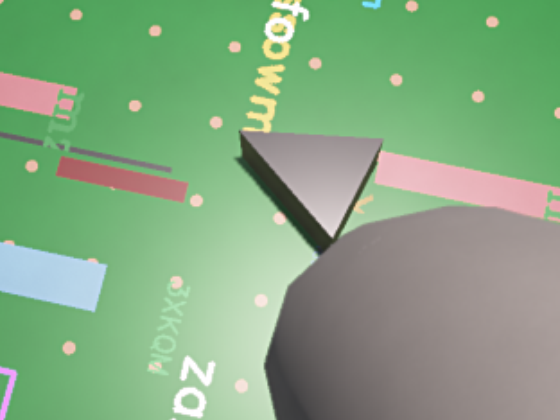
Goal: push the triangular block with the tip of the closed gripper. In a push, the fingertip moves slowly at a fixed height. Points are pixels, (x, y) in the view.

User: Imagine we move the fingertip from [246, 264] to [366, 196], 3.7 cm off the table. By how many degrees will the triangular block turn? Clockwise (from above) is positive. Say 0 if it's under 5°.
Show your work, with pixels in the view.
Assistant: In the view, it goes mostly right.
The center of mass is at [316, 180]. Projected to the push's height, it's at [317, 172].
The push's line passes below the center of mass.
Pushing right, below the center of mass, turns it counterclockwise.
Answer: -50
